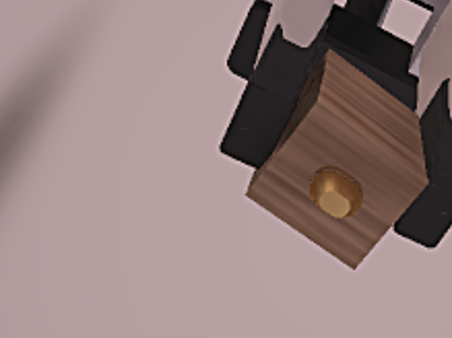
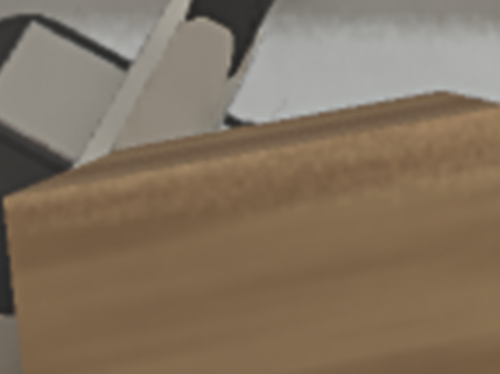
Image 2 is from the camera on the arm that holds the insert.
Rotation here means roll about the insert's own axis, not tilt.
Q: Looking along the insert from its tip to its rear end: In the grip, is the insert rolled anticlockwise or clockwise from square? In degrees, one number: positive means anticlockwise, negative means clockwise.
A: -11
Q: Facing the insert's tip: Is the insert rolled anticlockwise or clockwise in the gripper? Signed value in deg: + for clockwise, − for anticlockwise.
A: 11
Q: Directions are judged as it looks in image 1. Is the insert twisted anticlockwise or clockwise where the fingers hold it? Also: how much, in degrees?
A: clockwise, 11 degrees
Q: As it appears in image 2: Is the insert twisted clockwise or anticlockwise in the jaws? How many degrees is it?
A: anticlockwise, 11 degrees
